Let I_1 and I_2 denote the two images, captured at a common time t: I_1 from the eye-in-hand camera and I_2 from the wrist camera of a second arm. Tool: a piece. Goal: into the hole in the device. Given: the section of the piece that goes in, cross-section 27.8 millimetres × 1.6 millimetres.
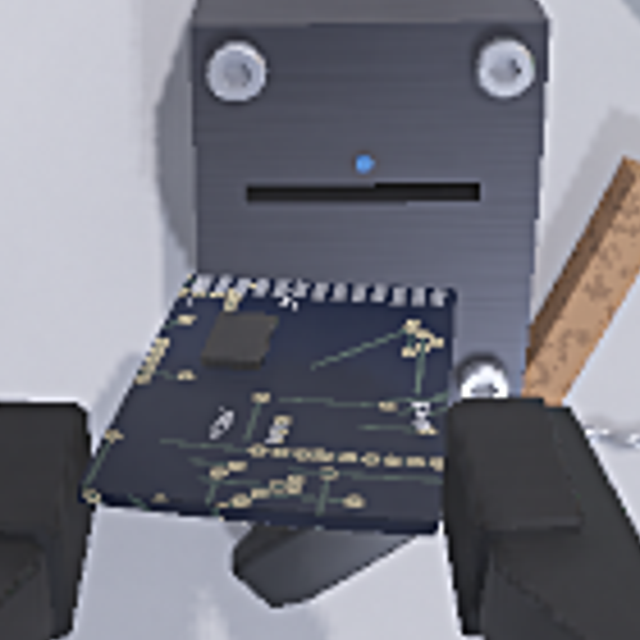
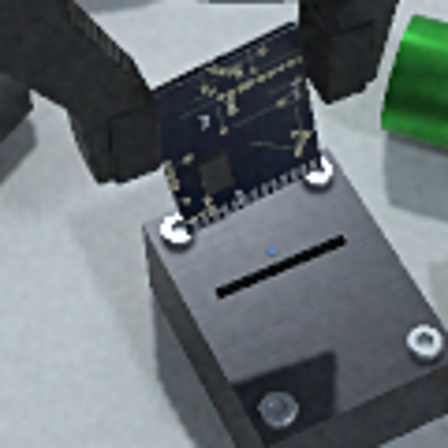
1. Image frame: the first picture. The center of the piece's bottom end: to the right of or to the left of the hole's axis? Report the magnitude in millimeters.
left, 5 mm
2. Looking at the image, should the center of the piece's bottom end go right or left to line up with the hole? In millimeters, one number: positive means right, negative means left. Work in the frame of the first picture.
+5
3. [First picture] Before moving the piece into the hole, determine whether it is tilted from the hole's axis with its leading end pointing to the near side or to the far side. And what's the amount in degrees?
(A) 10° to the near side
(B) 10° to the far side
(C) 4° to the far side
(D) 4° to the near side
C
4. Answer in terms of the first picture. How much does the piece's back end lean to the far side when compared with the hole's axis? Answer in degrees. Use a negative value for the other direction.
-4
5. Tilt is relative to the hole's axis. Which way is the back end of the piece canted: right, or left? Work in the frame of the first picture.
It's canted left.
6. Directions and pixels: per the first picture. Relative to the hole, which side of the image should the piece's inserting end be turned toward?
Left
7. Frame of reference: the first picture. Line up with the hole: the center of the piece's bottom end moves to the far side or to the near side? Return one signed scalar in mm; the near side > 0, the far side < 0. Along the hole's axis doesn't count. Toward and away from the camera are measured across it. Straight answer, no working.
-2
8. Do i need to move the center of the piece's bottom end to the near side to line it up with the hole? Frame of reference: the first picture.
no
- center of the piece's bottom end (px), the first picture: (321, 288)
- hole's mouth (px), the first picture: (363, 193)
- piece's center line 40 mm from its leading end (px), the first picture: (253, 514)
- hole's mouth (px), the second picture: (281, 266)
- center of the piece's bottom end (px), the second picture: (254, 199)
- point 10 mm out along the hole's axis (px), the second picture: (282, 239)
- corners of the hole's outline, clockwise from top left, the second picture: (213, 289), (341, 234), (347, 243), (219, 299)
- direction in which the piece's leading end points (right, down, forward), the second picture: [0.15, 0.47, 0.87]
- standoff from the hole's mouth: 26 mm
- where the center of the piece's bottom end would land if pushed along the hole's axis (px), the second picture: (254, 272)
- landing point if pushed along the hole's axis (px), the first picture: (319, 184)
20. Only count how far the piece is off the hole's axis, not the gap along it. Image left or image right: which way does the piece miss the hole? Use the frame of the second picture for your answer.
Image left
